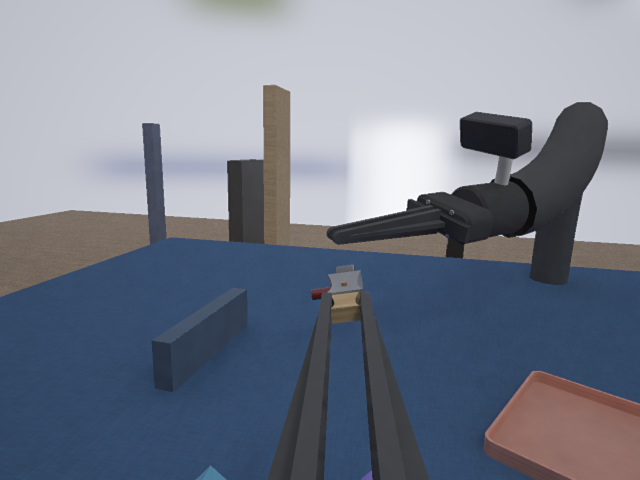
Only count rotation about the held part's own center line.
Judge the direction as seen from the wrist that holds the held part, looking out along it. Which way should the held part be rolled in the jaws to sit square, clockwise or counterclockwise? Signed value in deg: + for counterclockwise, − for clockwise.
-7.6
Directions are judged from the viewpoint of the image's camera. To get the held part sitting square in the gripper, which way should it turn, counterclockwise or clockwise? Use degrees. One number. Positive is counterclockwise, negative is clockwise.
-7.6
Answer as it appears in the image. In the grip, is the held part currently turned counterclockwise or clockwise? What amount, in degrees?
7.6° counterclockwise
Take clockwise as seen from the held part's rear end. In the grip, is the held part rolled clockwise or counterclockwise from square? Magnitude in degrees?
7.6° counterclockwise
